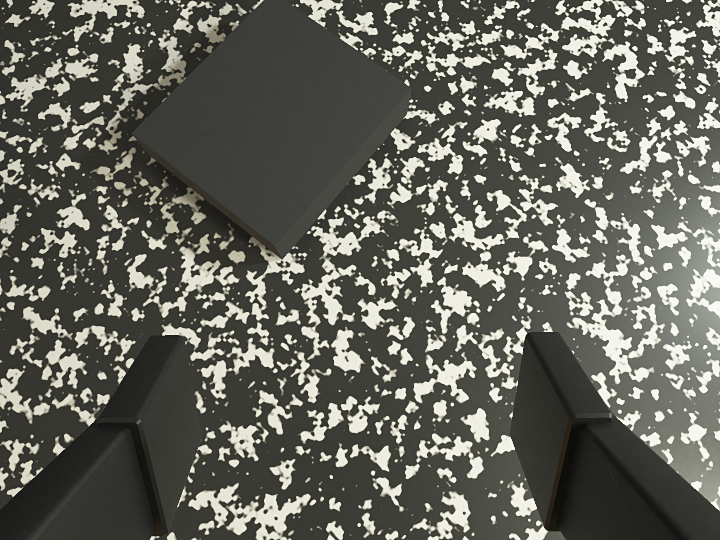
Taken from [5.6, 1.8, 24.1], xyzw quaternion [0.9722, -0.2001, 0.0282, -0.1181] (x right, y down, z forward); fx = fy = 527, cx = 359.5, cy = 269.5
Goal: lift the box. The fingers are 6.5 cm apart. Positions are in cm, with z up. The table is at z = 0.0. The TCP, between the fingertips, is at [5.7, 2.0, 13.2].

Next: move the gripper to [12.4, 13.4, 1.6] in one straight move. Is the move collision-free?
No

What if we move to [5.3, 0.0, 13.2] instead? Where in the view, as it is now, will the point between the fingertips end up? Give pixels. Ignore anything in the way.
[378, 493]

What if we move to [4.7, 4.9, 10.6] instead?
[277, 301]

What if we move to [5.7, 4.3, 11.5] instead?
[318, 299]
